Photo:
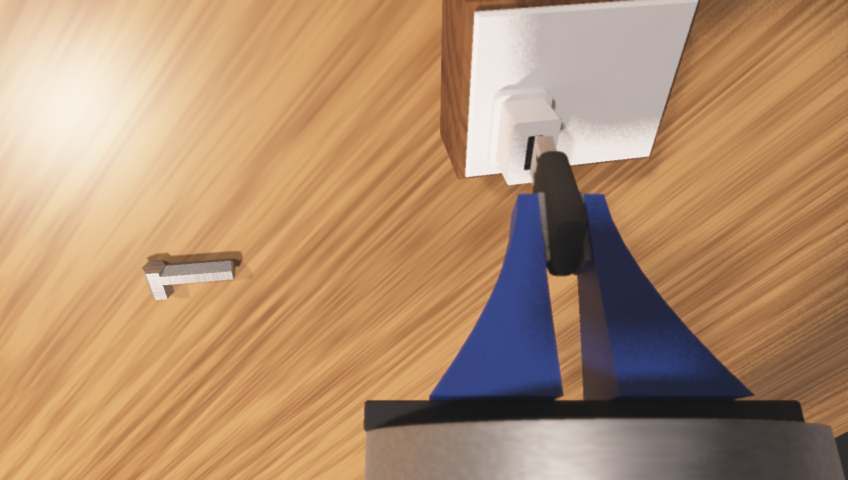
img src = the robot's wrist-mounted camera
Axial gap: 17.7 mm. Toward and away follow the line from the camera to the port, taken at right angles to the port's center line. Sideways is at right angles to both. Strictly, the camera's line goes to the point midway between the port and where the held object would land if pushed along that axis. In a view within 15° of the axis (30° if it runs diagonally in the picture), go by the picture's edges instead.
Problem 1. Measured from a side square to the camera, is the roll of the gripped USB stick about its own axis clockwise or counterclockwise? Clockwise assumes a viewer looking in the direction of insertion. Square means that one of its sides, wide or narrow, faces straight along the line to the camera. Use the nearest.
Clockwise
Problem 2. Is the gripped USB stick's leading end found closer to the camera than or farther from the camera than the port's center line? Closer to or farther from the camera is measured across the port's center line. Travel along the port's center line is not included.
Closer
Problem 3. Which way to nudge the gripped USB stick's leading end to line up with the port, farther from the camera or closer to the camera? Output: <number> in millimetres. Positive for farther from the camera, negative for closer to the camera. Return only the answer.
13
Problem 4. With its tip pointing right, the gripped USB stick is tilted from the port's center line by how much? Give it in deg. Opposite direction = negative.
9.1
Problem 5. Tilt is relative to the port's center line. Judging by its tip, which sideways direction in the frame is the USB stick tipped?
Right
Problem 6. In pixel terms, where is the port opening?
(533, 153)
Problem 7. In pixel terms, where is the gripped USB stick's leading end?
(540, 154)
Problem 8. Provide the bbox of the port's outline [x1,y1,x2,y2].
[523, 134, 543, 170]
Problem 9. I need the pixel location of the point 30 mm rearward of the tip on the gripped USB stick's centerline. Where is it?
(561, 228)
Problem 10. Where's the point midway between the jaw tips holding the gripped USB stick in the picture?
(555, 201)
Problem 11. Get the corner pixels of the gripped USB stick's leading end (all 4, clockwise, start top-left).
(535, 135), (552, 135), (546, 173), (529, 173)
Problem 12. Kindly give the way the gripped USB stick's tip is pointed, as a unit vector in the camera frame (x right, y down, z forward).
[0.00, -0.67, 0.74]
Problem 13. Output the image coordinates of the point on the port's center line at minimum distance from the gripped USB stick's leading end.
(553, 187)
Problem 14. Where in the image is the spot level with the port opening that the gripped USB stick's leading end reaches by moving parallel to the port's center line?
(520, 121)
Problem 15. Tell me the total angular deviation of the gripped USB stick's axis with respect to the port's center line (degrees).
10.8°
